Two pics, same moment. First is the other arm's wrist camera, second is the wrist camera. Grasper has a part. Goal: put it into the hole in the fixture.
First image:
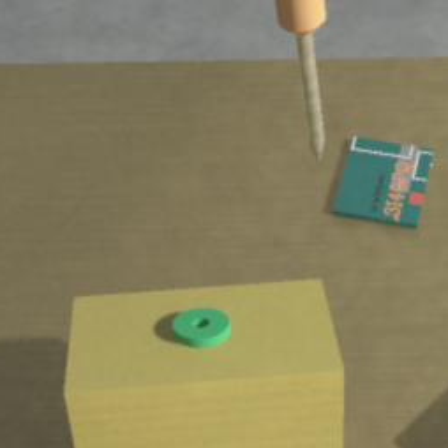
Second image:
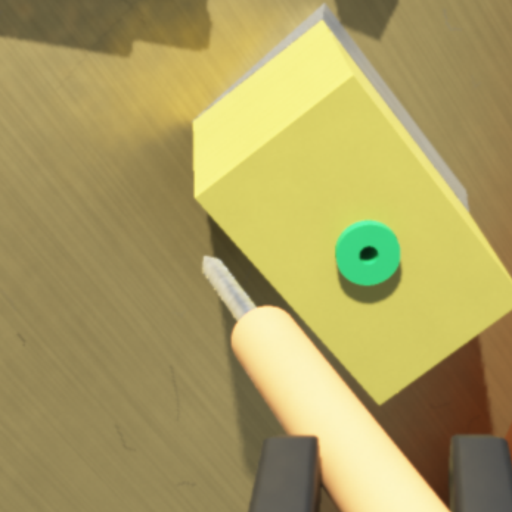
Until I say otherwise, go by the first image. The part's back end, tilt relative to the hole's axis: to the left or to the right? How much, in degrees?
Left, 6 degrees
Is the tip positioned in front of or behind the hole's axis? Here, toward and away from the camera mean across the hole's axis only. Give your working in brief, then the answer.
The first image: tip at [318, 160], hole at [201, 322]
The second image: tip at [205, 257], hole at [368, 255]
Let g be the gap along the axis, d the offset away from the first image's camera, and s the offset to the right in the first image
s ≈ 24.1 mm
In the first image it looks 29.4 mm out along the axis: 0.84 g + 0.55 d - 0.04 s = 29.4
In the second image it looks -22.1 mm across the axis (right is positive): -0.97 d - 0.23 s = -22.1
Solving: g = 25.0 mm, d = 17.1 mm
=> Behind
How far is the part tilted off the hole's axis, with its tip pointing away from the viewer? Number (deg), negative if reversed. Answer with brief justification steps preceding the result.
If it were straight, the part would be seen about 65° from end-on
It's seen about 53° from end-on
Its back end leans 65 - 53 = 12° toward the viewer, so its tip points away from the viewer
=> 12
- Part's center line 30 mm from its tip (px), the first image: [301, 16]
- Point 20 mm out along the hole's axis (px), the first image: [193, 231]
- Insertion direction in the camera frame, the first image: [0.03, 0.78, 0.62]
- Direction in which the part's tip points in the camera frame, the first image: [0.13, 0.63, 0.76]
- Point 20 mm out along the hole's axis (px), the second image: [386, 302]
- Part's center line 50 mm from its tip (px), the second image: [318, 412]
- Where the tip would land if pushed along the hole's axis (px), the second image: [202, 200]
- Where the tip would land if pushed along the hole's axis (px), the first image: [318, 273]
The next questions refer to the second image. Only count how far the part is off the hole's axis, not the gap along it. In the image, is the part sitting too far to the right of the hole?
No
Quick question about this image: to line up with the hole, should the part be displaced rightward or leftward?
It should be displaced rightward.
